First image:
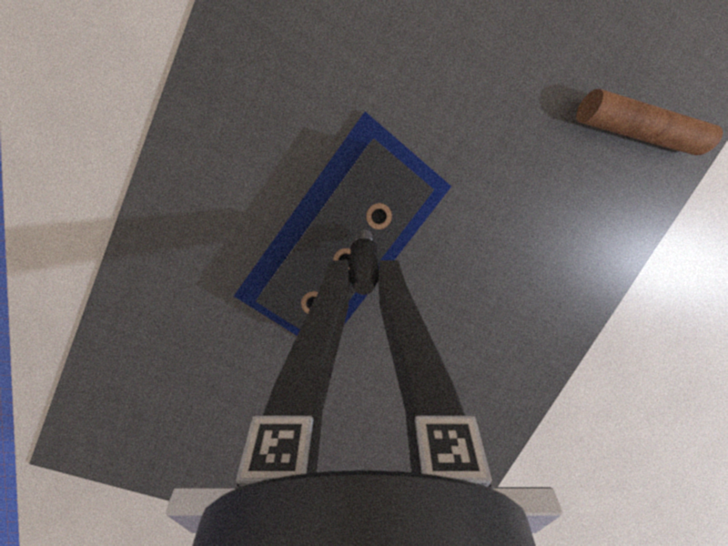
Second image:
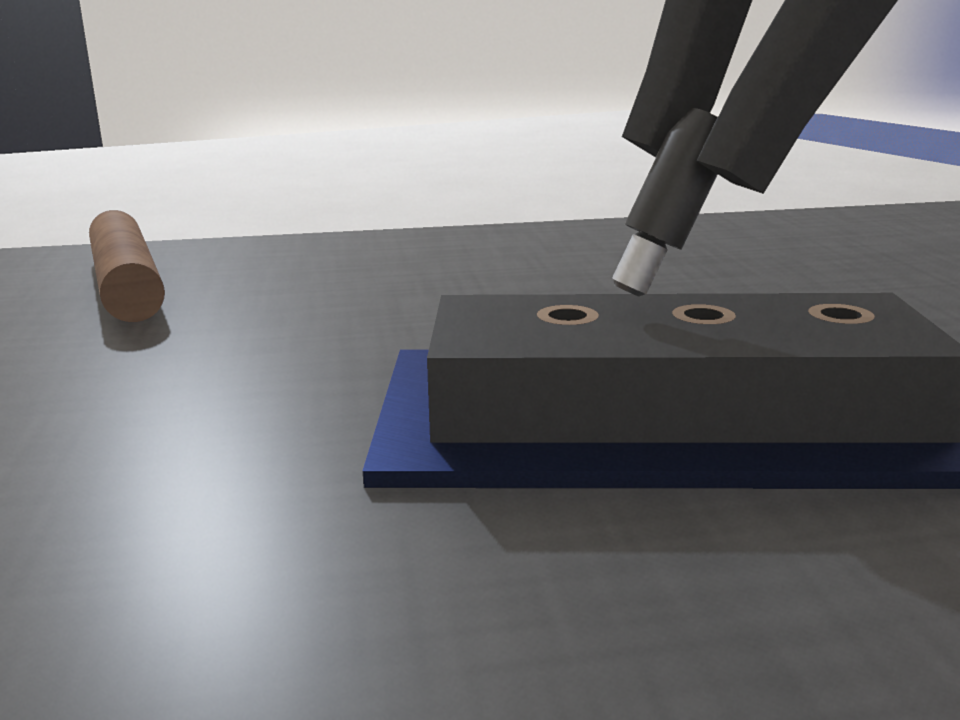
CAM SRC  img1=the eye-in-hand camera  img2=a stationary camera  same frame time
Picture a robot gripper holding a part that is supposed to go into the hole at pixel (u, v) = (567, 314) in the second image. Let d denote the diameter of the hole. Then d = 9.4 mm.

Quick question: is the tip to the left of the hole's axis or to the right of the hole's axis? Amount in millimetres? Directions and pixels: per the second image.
right, 14 mm

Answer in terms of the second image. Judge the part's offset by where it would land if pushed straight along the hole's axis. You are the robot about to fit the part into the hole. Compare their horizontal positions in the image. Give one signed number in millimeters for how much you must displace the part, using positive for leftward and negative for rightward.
+14 mm

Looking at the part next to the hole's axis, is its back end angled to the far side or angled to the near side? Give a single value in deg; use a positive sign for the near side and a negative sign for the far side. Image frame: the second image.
-15

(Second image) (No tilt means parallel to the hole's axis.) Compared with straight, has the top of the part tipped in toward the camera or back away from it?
It has tipped 15 degrees back away from the camera.
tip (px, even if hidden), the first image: (363, 235)
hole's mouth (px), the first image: (379, 216)
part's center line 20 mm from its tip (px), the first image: (363, 256)
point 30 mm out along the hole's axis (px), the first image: (388, 220)
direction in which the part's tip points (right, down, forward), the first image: [0.00, -0.64, 0.76]
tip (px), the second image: (626, 291)
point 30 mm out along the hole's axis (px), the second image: (570, 191)
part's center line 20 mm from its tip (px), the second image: (664, 213)
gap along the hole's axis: 6 mm
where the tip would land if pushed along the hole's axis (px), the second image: (625, 316)
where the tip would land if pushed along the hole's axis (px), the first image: (362, 233)

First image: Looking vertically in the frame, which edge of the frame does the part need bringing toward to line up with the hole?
The top edge

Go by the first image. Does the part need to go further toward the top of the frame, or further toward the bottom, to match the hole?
Further toward the top
